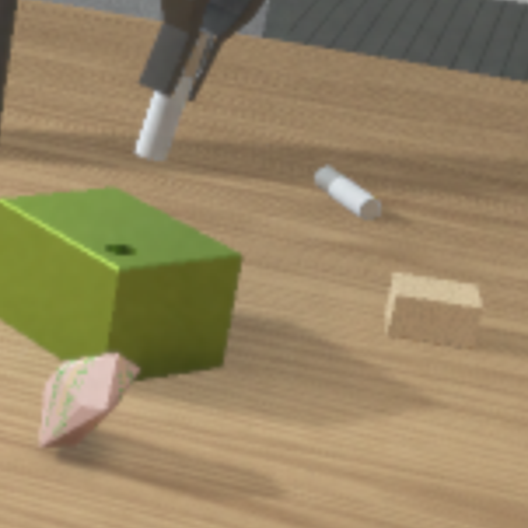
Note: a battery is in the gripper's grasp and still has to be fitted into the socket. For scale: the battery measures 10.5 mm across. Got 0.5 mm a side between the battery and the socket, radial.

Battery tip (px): (150, 156)
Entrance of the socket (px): (121, 250)
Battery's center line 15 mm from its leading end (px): (164, 112)
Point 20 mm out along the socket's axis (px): (130, 193)
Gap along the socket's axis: 34 mm
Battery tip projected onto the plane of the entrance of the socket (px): (134, 254)
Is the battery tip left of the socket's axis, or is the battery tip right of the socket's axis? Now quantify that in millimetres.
Right, 5 mm
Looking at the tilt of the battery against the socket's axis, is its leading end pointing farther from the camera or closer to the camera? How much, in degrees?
Hard to tell from this view: somewhere between 27° closer and 2° farther. A closer look or another angle would help.
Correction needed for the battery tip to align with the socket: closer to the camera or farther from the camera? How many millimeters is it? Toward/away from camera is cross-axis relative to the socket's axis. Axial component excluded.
Can't tell exactly from this view: probably between 3 mm closer and 12 mm farther. A closer look or another angle would help.
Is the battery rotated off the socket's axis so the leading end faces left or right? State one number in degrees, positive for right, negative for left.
-9
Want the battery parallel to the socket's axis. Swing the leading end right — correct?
Yes
